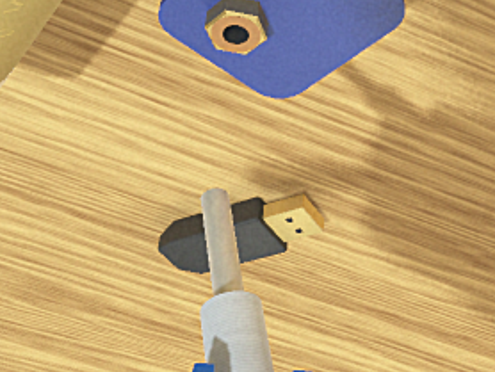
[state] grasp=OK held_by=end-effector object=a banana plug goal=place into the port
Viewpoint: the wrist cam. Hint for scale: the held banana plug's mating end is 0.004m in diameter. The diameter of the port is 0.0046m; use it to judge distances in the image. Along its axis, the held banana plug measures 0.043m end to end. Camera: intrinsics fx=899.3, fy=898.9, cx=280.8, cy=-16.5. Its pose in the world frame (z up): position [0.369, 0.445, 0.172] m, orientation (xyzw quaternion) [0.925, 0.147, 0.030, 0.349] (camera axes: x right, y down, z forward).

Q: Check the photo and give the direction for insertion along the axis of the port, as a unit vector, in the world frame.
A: [0.00, 0.00, -1.00]
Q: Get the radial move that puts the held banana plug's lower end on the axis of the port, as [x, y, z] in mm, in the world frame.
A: [0.3, 0.1, 0.0]
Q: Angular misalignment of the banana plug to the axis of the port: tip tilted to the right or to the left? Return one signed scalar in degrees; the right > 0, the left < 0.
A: -13
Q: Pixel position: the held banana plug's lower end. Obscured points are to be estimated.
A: [214, 193]
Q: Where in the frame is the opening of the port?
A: [235, 34]
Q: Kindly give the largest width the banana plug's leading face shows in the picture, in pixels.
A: 20 px
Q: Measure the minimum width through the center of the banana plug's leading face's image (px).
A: 12 px
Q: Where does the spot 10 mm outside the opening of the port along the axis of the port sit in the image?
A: [230, 77]
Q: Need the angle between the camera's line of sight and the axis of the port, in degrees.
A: 44°
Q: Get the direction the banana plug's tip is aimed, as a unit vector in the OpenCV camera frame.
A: [-0.17, -0.64, 0.75]
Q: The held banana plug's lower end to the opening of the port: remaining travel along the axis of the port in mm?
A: 32.5 mm
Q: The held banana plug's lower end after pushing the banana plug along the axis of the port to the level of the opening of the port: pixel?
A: [234, 34]
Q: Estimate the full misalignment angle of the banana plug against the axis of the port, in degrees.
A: 13°
